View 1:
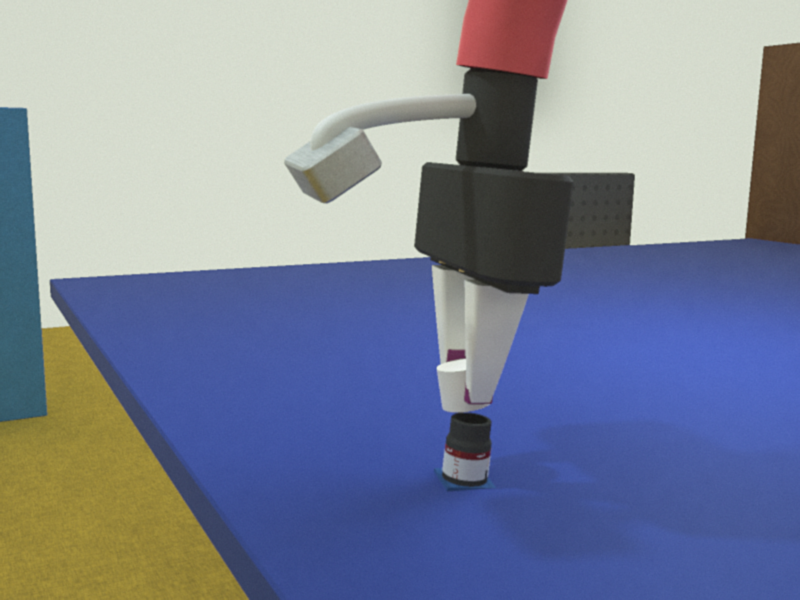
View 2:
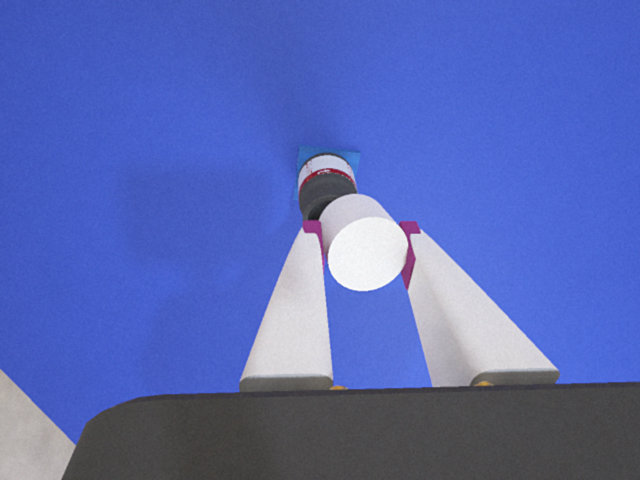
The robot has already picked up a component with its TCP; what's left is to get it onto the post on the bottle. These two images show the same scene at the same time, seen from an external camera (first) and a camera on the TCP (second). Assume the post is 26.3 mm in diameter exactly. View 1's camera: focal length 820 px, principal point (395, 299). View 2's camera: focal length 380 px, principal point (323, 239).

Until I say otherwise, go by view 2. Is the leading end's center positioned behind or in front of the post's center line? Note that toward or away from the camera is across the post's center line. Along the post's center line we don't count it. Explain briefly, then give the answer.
View 2: leading end at (352, 227), post at (331, 220)
View 1: leading end at (466, 405), post at (471, 418)
Let g be the gap along the axis, d the offset away from view 2's camera, and s the offset to the right in view 2
s ≈ 9.0 mm
In view 2 it looks 4.5 mm out along the axis: 0.58 g + 0.81 d - 0.04 s = 4.5
In view 1 it looks 8.2 mm out along the axis: 0.95 g + 0.18 d + 0.24 s = 8.2
Solving: g = 6.0 mm, d = 1.7 mm
Answer: Behind

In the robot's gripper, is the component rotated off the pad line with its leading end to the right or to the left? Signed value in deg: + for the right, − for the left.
-6

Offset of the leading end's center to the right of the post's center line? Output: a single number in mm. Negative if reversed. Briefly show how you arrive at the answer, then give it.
Leading end at (352, 227), post at (331, 220)
Gap along the axis ≈ 6.0 mm
Pushed straight on, it lands at (350, 219)
Its miss has a component of 19.5 px to the right
Scale that way ≈ 2.18 px/mm
Offset = 19.5 / 2.18 = 8.9 mm
Answer: 8.9

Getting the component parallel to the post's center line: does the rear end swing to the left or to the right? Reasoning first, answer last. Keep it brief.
Leading end at (352, 227)
20 mm back along its center line: (364, 247)
If it were straight, that would be at (357, 256)
The difference has a component of 7.3 px to the right
At about 2.48 px/mm, that's 7.3 / 2.48 = 2.9 mm
Its rear end leans asin(2.9 / 20) = 8° that way, so its leading end points to the left
Answer: Left

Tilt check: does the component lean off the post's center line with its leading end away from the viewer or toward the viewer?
Away

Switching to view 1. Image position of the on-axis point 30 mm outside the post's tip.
(476, 373)

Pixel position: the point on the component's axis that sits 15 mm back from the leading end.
(463, 382)

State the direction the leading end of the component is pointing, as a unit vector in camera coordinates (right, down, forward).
[0.15, 0.98, 0.14]

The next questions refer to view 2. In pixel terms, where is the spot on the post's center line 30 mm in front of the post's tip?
(336, 263)

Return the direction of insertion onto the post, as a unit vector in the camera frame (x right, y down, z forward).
[-0.05, -0.62, 0.79]

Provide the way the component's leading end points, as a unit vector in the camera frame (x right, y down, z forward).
[-0.17, -0.43, 0.89]

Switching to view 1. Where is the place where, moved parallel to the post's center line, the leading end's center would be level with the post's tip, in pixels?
(465, 413)
